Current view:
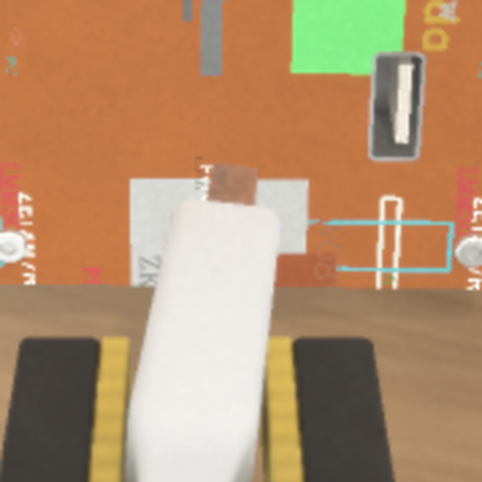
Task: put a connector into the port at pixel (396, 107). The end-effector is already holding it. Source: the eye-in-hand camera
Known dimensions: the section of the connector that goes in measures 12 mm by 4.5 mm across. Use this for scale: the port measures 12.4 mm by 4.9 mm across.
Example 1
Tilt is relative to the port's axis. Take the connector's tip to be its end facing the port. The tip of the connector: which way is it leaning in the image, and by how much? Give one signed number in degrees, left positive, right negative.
-5°
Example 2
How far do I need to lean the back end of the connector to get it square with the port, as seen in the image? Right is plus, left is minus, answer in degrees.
5°
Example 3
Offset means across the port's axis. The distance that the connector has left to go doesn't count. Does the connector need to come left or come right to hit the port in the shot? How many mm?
Right, 18 mm
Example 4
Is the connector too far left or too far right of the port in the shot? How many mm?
Left, 18 mm
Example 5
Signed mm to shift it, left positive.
-18 mm
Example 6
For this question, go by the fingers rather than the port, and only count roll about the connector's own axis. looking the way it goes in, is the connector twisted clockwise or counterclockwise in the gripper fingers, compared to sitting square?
clockwise
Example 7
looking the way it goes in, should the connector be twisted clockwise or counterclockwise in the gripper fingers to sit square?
counterclockwise
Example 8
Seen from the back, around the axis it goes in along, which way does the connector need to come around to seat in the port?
Counterclockwise
